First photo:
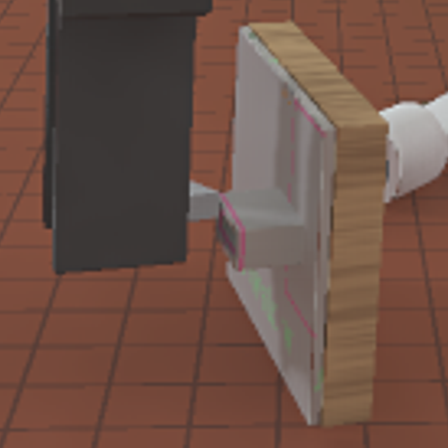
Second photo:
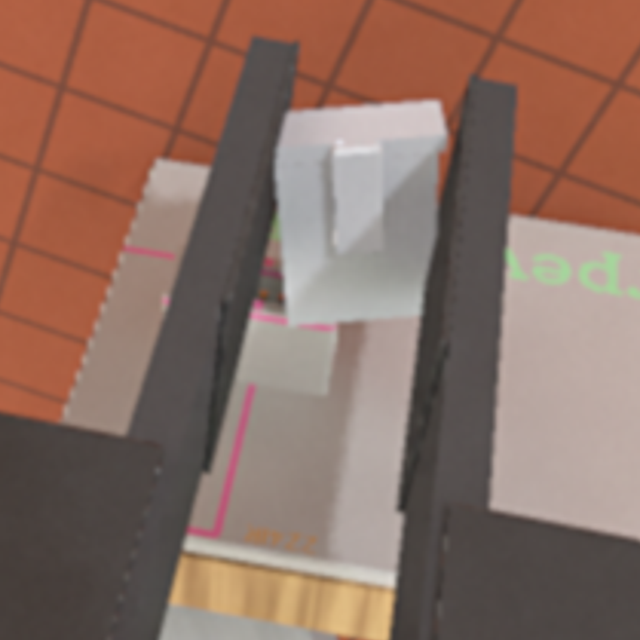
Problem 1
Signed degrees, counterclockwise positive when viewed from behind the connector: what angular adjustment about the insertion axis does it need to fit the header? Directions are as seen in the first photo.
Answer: -13
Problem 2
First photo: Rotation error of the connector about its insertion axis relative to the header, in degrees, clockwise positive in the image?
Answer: -13
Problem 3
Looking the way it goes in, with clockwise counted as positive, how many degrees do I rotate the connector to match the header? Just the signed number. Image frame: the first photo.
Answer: +13
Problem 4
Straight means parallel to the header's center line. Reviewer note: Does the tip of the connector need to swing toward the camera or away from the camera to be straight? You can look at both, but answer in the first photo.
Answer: The tip needs to swing 6° toward the camera.
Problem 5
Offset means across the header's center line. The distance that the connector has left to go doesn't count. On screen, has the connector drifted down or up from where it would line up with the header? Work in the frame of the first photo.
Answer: Up
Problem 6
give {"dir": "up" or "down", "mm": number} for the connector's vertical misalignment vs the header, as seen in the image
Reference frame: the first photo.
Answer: {"dir": "up", "mm": 6.1}
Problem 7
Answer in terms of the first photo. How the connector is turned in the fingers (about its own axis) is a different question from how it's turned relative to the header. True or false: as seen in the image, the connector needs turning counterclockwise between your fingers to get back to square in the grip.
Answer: False
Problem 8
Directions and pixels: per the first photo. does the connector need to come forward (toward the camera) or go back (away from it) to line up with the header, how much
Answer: forward, 9.6 mm
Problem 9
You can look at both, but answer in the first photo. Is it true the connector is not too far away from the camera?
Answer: No
